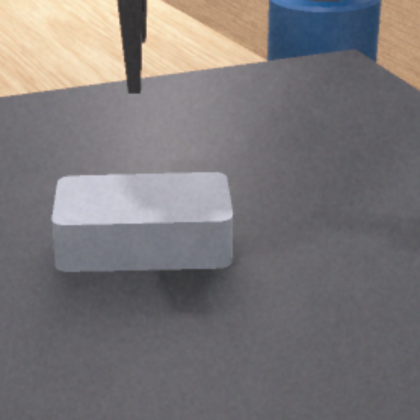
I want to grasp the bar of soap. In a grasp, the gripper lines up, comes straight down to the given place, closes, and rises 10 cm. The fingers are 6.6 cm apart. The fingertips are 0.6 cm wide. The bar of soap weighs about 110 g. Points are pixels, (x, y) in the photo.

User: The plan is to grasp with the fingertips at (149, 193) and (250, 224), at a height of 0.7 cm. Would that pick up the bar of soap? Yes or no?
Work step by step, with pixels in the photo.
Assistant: Way in: clear.
The fingers overlap it by 1.9 cm from their tips.
They meet a corner or a slope.
That's too steep for friction to hold.
Answer: No
